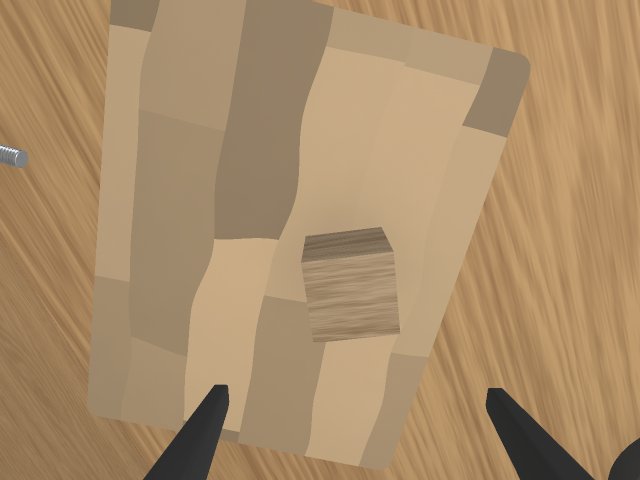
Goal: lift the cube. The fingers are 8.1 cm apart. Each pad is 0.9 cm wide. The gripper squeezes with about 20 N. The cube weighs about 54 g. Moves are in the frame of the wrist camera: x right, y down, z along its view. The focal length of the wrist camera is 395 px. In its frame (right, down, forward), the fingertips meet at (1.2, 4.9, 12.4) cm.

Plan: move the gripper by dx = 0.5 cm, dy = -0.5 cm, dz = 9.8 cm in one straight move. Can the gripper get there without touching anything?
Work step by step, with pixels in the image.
Path of the gripper's tip: (357, 395) to (348, 318)
Height above the table: 12.0 cm to 2.5 cm
Nothing is in the way.
Answer: Yes.
